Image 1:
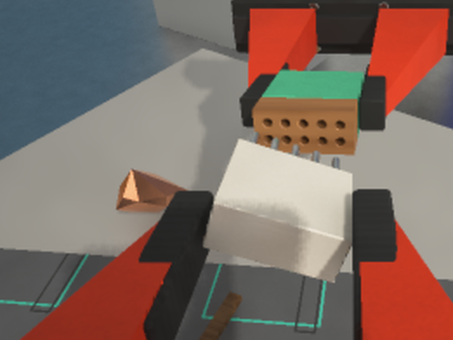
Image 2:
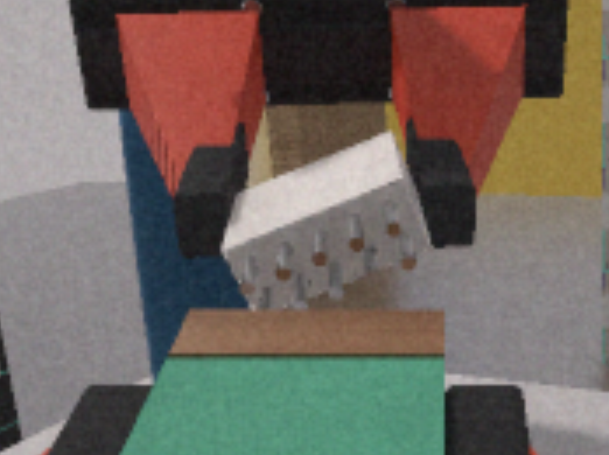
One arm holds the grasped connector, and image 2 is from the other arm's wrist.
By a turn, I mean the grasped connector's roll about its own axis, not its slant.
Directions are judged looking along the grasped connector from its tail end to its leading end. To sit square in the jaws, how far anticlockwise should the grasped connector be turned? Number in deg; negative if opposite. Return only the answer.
+21

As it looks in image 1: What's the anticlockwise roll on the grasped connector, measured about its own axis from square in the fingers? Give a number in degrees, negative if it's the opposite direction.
-21

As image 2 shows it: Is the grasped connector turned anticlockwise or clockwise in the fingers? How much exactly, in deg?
anticlockwise, 21°

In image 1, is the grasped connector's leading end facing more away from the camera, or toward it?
away

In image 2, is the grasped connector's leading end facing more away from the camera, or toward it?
toward
